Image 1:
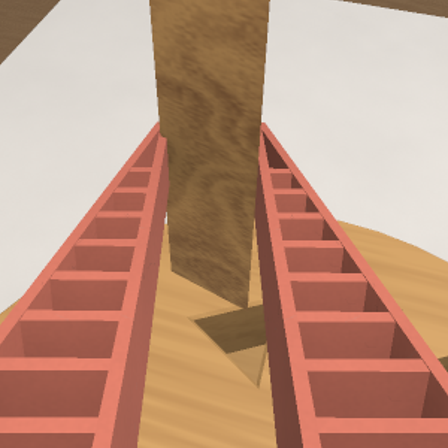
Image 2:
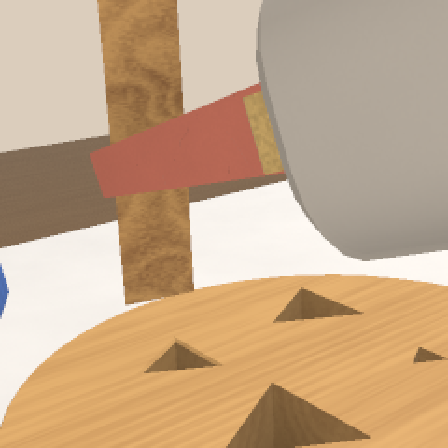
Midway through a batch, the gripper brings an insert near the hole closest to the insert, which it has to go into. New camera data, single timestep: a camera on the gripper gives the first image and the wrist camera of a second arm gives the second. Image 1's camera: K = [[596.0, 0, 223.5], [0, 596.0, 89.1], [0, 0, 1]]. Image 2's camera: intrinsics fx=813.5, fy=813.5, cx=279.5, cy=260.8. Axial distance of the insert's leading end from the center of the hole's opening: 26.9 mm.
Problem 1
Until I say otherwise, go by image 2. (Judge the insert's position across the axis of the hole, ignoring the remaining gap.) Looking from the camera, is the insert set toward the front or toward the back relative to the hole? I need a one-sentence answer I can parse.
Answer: It is set toward the front.

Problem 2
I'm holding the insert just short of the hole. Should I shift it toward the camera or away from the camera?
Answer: I should shift it away from the camera.

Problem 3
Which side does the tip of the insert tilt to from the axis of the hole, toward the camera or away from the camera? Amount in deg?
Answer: 0.6 deg away

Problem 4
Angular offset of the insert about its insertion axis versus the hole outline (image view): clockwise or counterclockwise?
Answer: counterclockwise

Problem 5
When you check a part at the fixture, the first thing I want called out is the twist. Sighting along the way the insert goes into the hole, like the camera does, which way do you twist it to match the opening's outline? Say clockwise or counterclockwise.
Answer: clockwise

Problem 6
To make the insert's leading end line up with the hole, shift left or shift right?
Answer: Right

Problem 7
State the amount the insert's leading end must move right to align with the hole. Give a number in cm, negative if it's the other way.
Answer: 0.67
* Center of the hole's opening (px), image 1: [241, 331]
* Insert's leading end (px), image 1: [221, 271]
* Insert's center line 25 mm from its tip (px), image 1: [221, 213]
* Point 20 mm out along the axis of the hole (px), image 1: [244, 295]
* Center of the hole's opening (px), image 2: [178, 358]
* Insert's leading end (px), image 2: [153, 291]
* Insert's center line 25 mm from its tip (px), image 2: [148, 219]
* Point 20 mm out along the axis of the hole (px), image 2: [175, 305]
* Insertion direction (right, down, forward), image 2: [0.02, 0.94, 0.35]
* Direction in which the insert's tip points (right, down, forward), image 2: [0.02, 0.93, 0.36]
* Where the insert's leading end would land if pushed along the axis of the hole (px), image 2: [159, 363]
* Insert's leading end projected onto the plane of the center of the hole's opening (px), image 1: [219, 321]

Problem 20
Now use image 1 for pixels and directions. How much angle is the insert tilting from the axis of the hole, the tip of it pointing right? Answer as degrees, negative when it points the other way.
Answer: 0.5

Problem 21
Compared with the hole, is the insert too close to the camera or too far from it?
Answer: Too far

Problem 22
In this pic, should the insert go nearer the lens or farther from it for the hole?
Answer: Nearer
